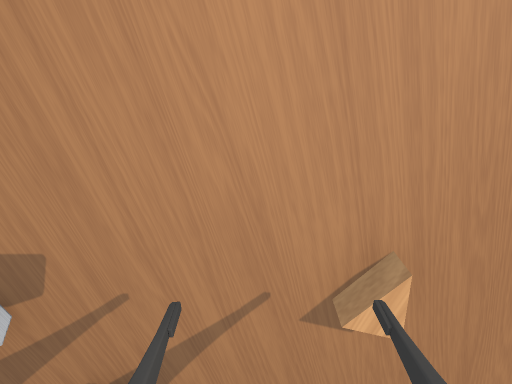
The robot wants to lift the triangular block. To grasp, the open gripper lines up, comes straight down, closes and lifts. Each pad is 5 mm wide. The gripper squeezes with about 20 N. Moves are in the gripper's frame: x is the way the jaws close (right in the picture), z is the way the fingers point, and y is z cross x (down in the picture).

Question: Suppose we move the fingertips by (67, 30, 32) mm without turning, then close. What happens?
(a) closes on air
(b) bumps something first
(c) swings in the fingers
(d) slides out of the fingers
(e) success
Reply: e
